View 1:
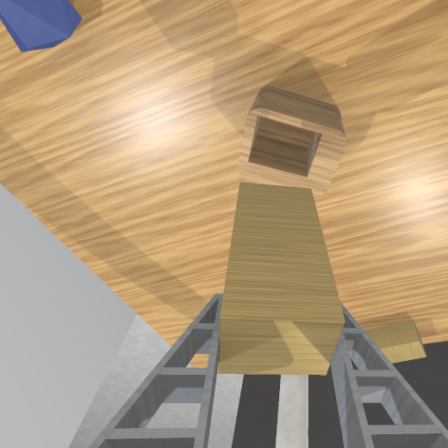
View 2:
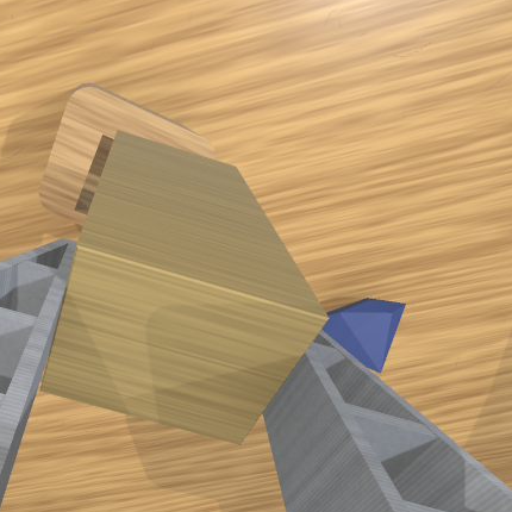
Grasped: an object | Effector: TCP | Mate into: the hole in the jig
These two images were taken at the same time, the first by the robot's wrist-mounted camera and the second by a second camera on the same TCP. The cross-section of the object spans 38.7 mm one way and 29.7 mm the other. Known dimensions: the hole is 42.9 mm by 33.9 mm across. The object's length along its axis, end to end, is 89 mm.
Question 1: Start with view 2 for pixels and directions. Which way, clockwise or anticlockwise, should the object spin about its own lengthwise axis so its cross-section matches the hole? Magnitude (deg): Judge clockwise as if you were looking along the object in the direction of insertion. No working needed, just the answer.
Clockwise, 7°

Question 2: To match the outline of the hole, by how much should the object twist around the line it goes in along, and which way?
Clockwise, 7°.

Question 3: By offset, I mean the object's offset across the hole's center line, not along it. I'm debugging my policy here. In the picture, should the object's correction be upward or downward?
Downward

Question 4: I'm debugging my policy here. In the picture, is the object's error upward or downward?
Upward

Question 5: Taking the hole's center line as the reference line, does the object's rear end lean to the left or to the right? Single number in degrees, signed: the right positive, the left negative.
-7

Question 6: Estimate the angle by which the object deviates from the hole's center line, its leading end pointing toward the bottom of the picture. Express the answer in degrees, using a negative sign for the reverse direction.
-3

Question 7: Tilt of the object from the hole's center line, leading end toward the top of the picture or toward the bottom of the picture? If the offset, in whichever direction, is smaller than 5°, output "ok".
ok

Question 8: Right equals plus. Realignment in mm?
-4.1 mm

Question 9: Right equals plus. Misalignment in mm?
4.1 mm
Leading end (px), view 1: (273, 208)
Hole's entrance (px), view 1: (283, 148)
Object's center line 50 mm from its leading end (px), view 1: (275, 269)
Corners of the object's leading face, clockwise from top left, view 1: (239, 181), (311, 188), (302, 231), (237, 227)
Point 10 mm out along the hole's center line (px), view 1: (282, 155)
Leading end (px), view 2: (161, 194)
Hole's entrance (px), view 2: (132, 192)
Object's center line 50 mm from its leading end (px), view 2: (164, 258)
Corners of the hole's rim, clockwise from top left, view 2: (102, 134), (193, 174), (158, 243), (74, 210)
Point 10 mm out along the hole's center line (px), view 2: (134, 198)
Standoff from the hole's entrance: 51.7 mm
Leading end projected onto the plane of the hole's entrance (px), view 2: (143, 164)
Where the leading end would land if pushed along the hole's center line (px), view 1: (280, 164)

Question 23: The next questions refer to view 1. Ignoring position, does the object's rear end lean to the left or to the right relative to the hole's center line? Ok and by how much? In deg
Right, 6°
